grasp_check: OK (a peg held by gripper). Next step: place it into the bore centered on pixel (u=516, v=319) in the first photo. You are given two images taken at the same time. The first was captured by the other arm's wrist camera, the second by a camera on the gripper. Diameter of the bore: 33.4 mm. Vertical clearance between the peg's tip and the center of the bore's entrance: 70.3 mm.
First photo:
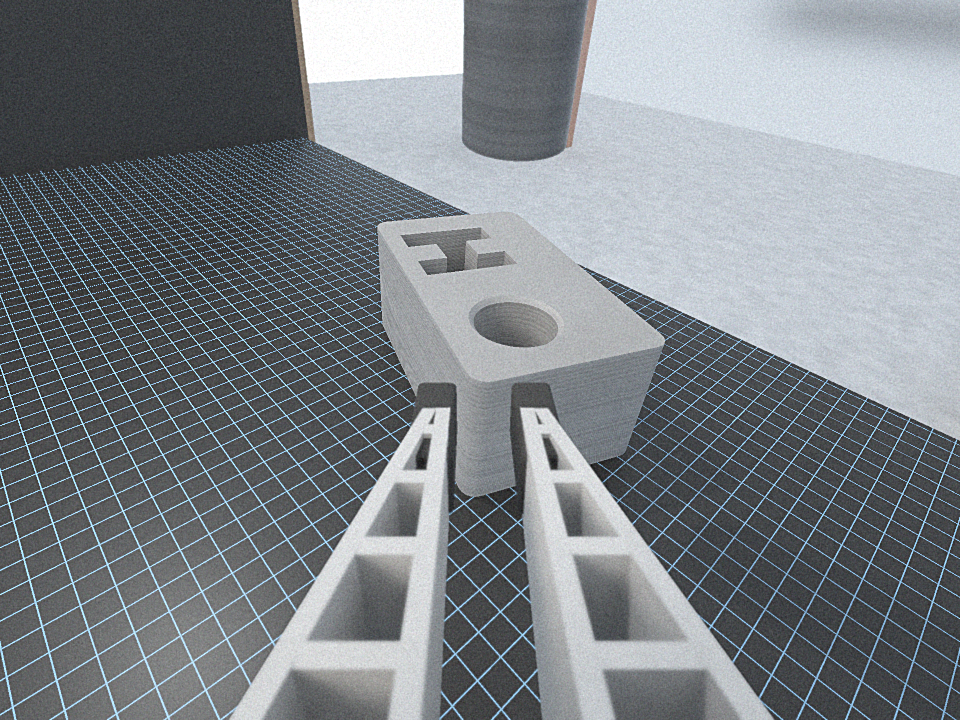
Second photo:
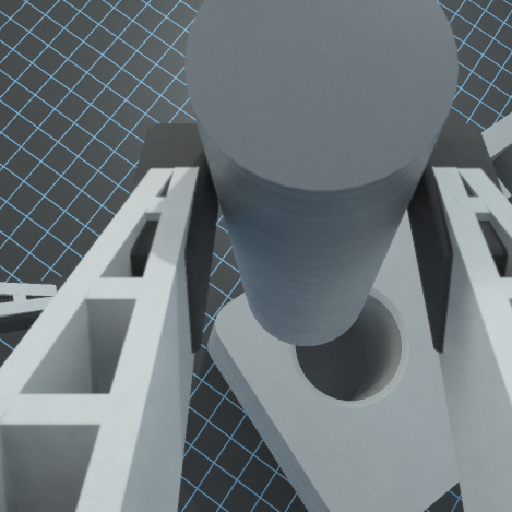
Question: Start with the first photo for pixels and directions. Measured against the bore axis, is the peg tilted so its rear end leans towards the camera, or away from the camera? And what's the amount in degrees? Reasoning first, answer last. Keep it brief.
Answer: If it were straight, the peg would be seen about 77° from end-on
It's seen about 70° from end-on
Its rear end leans 77 - 70 = 7° towards the camera, so its tip points away from the camera
Answer: towards, 7 degrees

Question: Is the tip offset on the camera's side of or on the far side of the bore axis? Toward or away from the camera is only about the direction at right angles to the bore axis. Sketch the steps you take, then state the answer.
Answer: The first photo: tip at (514, 139), bore at (516, 319)
The second photo: tip at (306, 283), bore at (350, 343)
Let g be the gap along the axis, d the offset away from the first photo's camera, and s the offset to the right in the first photo
s ≈ -7.7 mm
In the first photo it looks 47.7 mm out along the axis: 0.85 g + 0.52 d + 0.01 s = 47.7
In the second photo it looks -1.9 mm out along the axis: 0.22 g + 0.89 d - 0.4 s = -1.9
Solving: g = 70.3 mm, d = -23.0 mm
Answer: camera's side

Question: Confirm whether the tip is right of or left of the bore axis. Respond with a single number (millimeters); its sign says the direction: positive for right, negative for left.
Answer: -7.7
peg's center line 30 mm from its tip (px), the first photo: (525, 4)
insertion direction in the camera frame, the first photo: [-0.06, 0.79, 0.61]
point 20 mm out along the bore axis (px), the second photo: (363, 335)
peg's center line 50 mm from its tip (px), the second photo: (309, 230)
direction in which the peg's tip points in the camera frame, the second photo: [0.00, 0.39, 0.92]
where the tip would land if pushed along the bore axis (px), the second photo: (273, 324)
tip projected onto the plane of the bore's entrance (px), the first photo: (491, 351)
